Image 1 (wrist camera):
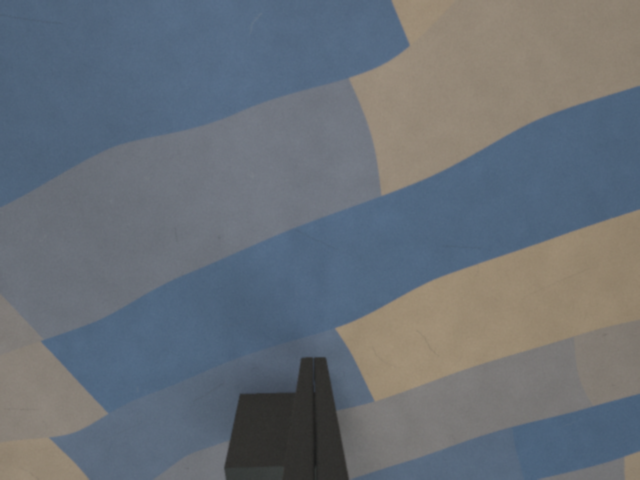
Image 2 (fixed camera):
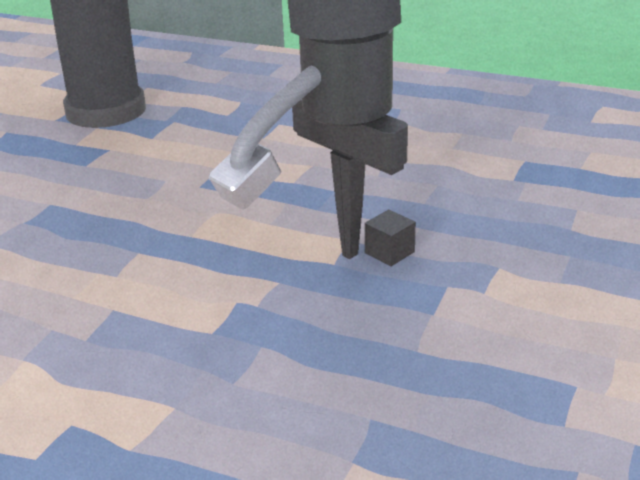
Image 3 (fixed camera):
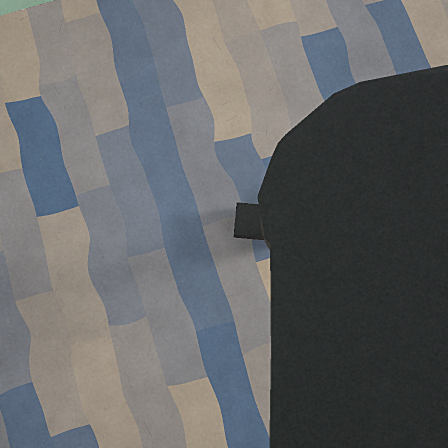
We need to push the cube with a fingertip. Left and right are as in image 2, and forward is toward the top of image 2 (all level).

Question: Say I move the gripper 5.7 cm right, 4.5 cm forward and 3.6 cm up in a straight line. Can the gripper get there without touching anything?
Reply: No.
